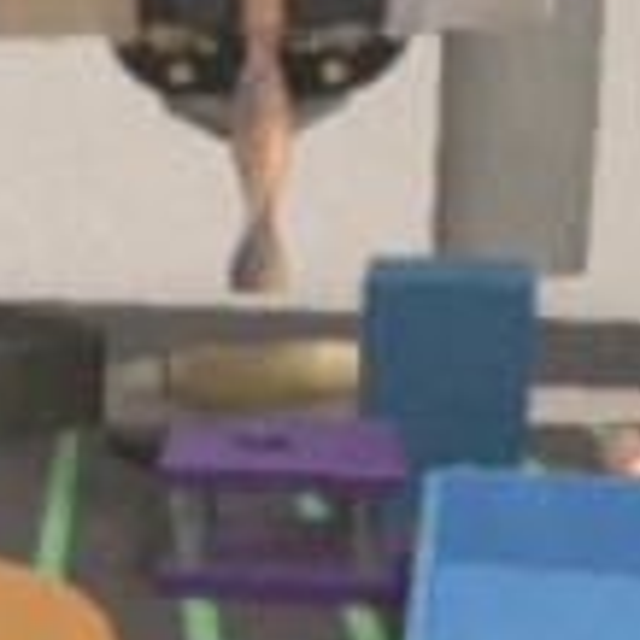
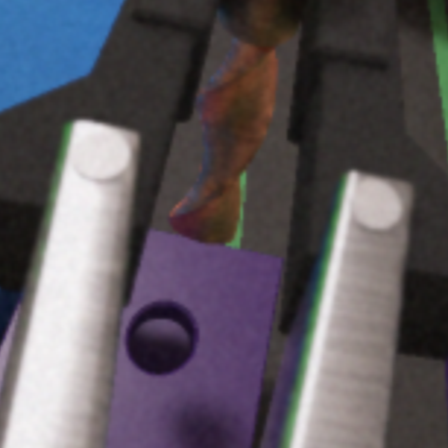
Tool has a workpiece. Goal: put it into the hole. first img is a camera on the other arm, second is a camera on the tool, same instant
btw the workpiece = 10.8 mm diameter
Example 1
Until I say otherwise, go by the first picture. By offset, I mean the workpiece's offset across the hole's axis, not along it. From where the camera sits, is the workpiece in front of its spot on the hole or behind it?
in front

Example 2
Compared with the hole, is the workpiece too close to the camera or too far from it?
Too close

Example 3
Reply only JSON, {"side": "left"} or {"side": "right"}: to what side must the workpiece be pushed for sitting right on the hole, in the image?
{"side": "right"}
